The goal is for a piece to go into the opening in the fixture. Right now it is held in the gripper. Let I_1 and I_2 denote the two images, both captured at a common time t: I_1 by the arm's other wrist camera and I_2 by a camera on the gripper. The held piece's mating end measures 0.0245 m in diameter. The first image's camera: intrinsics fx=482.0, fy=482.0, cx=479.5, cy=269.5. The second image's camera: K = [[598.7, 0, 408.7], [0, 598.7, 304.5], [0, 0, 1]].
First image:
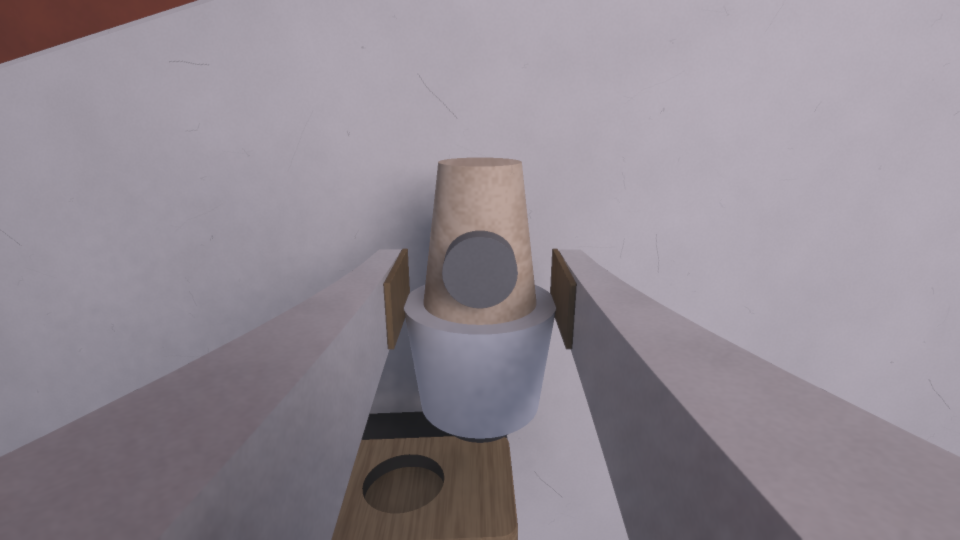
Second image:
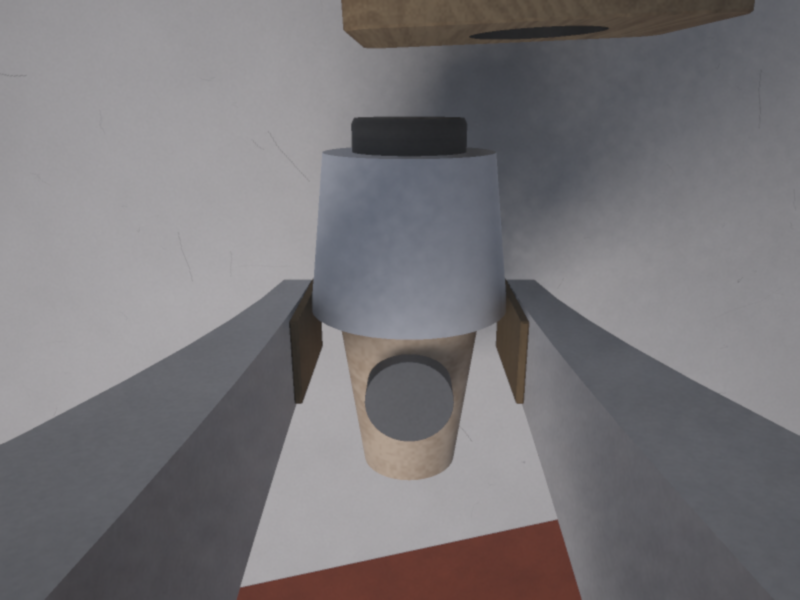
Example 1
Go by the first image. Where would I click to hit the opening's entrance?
x=403, y=481
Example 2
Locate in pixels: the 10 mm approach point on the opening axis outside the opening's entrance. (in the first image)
x=400, y=454
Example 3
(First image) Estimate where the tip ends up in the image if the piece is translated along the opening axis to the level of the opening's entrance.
x=481, y=456
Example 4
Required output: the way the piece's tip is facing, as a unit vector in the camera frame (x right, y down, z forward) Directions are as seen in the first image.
[0.00, 0.95, 0.32]
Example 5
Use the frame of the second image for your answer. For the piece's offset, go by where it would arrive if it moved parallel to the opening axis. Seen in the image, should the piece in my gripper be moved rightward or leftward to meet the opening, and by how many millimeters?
Rightward, 25.1 mm
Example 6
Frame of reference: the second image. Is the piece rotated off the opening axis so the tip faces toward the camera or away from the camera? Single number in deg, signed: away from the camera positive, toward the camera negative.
1.1
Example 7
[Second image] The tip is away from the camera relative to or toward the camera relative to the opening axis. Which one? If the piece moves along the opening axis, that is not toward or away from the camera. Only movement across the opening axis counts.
Away
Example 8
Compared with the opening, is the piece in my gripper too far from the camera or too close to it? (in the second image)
It's too far from the camera.
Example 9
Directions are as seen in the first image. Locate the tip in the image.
x=480, y=419
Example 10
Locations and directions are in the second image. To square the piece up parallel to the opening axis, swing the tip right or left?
Left
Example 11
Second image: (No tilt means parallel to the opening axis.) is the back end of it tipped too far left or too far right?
left
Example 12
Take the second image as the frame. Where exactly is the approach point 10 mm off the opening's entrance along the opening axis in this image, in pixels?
x=535, y=90
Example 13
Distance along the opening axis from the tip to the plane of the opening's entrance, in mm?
14.3 mm
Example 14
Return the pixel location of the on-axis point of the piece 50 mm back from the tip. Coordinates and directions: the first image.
x=480, y=272
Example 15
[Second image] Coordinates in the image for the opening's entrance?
x=537, y=33
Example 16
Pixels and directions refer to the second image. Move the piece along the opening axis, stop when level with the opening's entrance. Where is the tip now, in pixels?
x=406, y=43
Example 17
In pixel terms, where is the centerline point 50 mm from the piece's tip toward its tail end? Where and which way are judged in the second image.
x=409, y=339
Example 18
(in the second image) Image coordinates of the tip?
x=409, y=117
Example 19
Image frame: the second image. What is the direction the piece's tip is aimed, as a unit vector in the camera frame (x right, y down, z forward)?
[0.00, -0.95, -0.32]
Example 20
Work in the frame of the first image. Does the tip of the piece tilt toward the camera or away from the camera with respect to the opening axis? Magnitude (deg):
Away, 1.1°
